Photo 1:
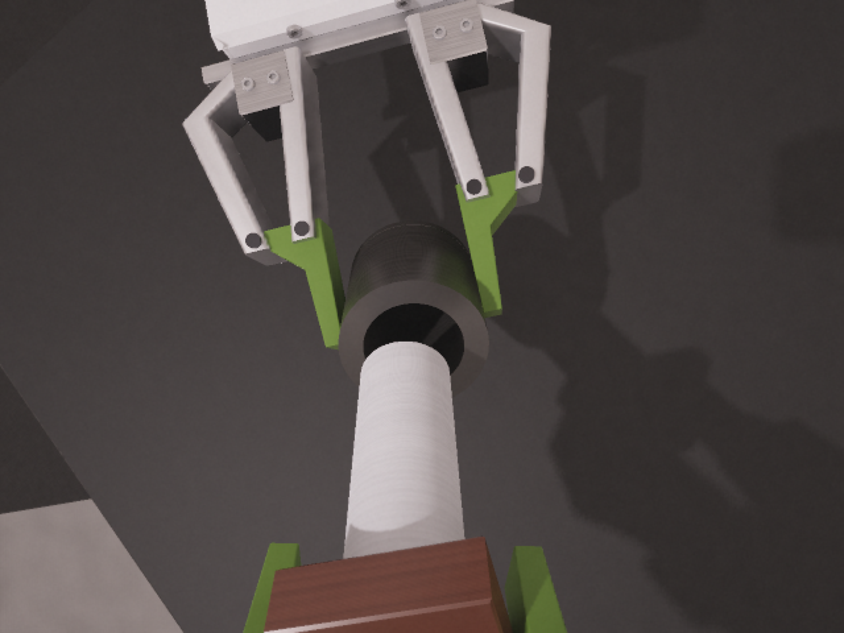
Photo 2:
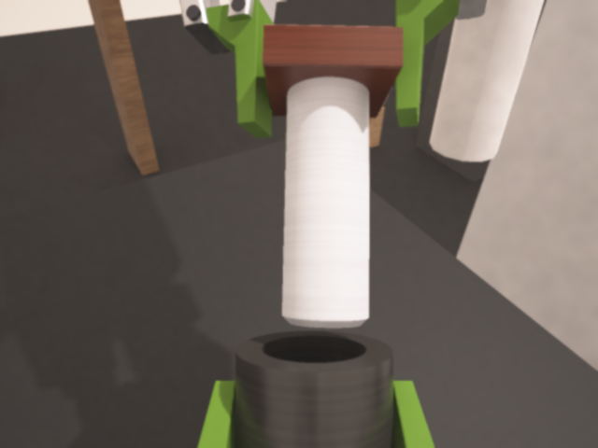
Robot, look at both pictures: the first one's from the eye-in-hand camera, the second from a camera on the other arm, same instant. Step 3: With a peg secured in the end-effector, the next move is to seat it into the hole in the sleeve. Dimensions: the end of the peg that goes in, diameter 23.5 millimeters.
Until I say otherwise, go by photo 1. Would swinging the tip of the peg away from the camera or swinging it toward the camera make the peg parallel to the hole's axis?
Away
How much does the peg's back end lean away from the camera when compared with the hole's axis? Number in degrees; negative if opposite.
+5
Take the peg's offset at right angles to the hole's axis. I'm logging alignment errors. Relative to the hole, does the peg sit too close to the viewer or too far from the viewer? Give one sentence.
It sits too far from the viewer.
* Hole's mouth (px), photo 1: (413, 347)
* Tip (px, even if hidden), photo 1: (405, 371)
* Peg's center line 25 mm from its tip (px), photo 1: (405, 441)
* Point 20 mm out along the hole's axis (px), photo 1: (414, 392)
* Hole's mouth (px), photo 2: (313, 347)
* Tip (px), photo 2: (325, 323)
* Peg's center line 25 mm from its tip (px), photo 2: (326, 232)
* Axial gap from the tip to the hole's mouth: 0.58 cm
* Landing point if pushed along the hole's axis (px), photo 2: (325, 344)
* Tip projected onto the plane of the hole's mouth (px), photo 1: (405, 359)
